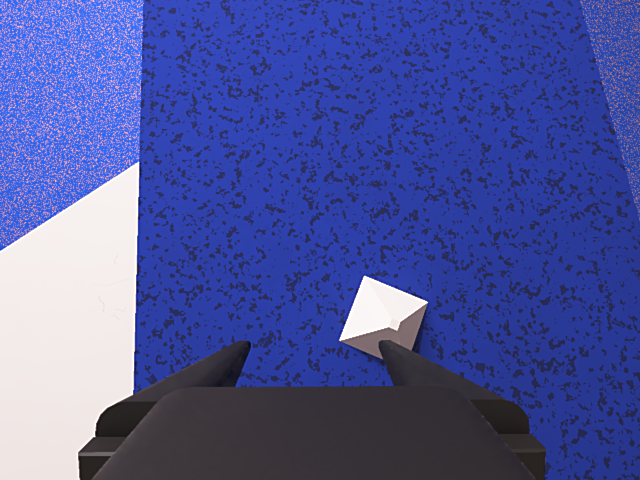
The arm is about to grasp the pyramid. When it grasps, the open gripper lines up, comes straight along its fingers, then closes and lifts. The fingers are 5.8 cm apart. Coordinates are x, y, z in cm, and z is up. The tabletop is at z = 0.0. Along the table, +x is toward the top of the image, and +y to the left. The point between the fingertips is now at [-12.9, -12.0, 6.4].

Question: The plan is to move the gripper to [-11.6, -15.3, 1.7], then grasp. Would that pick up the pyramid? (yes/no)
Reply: no

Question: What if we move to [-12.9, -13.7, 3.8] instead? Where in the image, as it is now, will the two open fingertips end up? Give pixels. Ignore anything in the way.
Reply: [293, 338] and [401, 338]

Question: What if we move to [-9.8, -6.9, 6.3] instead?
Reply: [145, 276] and [269, 277]

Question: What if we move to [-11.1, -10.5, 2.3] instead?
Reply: [240, 303] and [339, 302]

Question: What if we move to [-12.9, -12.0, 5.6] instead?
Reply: [254, 342] and [375, 342]

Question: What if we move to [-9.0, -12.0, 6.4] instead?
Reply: [254, 260] and [375, 260]

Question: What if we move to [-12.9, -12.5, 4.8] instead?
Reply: [267, 340] and [382, 340]

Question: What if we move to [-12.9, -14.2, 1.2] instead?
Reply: [303, 333] and [397, 333]

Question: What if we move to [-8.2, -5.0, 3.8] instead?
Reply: [138, 250] and [243, 251]
